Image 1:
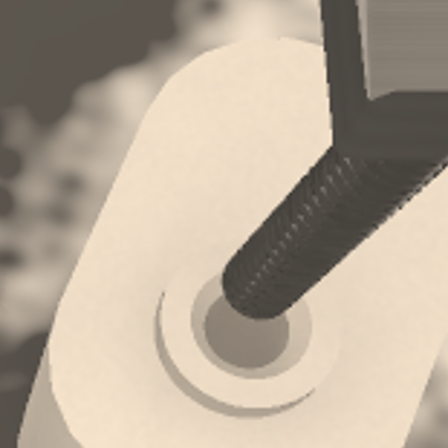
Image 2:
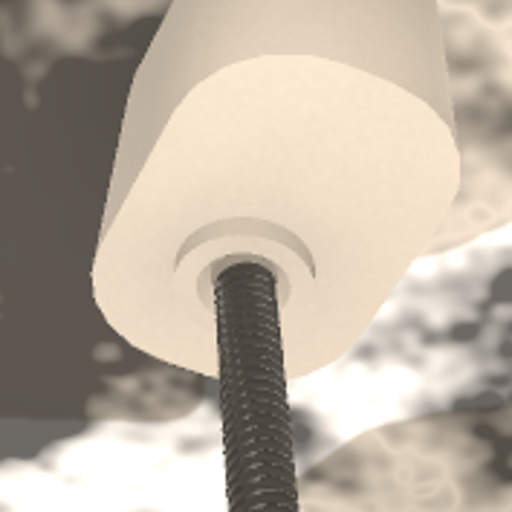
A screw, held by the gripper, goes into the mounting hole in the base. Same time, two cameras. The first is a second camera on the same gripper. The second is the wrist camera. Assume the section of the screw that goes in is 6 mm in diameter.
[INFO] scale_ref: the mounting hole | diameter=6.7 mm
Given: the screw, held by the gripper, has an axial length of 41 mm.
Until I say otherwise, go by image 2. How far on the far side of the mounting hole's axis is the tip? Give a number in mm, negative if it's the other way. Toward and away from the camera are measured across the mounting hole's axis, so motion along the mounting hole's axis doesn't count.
-2

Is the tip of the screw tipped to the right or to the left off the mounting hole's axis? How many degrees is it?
Left, 6.4°

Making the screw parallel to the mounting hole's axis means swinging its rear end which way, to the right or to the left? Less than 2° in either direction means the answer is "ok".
Left

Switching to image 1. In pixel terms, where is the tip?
(256, 285)

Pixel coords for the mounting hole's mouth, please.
(251, 322)

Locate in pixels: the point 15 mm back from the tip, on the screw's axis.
(344, 198)

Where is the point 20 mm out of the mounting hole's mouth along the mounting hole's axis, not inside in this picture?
(336, 204)

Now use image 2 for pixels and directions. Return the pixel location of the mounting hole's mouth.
(243, 288)

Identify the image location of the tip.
(244, 282)

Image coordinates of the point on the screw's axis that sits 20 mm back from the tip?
(259, 464)

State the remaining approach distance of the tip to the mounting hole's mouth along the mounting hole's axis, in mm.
2 mm

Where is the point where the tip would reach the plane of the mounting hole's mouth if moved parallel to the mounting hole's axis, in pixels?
(245, 270)

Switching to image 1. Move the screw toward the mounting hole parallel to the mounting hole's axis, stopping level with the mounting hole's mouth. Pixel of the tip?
(251, 293)
